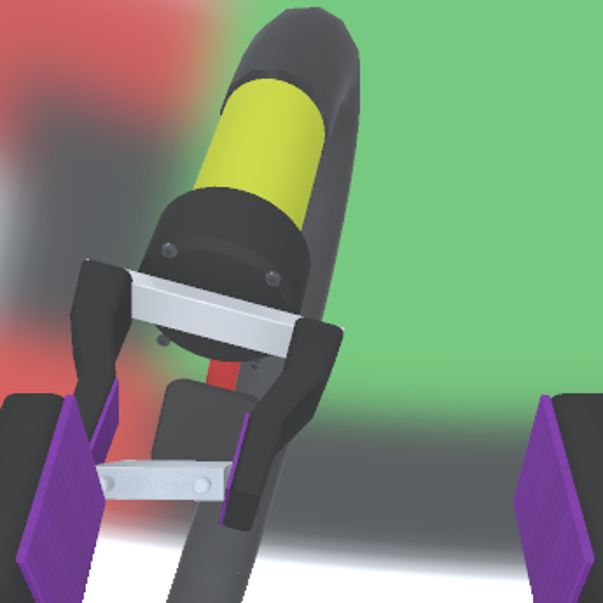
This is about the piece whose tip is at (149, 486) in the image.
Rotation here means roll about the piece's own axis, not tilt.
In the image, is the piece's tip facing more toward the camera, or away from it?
Toward
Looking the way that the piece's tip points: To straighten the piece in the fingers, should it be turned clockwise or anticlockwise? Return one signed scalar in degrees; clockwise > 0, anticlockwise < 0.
-13
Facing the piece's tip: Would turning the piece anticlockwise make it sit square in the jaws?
No
